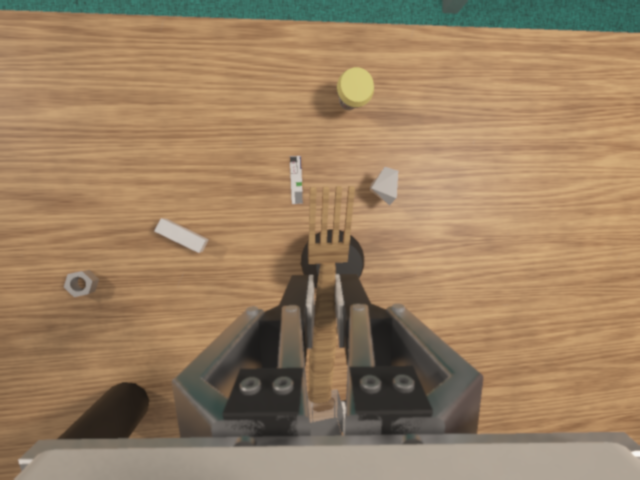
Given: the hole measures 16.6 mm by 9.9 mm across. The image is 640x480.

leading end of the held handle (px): (319, 399)
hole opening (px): (323, 403)
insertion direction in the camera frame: [0.02, 0.83, 0.56]
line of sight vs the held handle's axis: 31 degrees
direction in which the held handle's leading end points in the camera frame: [-0.03, 0.83, 0.55]
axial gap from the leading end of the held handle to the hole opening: 7 mm
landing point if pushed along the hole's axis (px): (319, 405)
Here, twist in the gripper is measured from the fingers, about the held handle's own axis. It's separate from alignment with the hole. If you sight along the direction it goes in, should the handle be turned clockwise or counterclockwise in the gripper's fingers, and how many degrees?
Clockwise, 8 degrees
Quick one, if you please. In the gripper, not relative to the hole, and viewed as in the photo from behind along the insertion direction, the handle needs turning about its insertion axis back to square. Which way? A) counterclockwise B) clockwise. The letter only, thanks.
B
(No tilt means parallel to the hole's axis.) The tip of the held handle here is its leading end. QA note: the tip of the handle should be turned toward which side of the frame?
Right
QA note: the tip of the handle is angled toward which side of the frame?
Left
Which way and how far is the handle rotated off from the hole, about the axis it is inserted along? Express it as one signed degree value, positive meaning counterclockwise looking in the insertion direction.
-4°
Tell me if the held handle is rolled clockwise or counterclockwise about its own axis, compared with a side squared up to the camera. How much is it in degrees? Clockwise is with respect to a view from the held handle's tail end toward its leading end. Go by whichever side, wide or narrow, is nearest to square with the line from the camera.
counterclockwise, 11 degrees
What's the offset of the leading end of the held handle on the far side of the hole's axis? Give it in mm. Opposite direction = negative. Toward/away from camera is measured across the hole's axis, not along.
-1
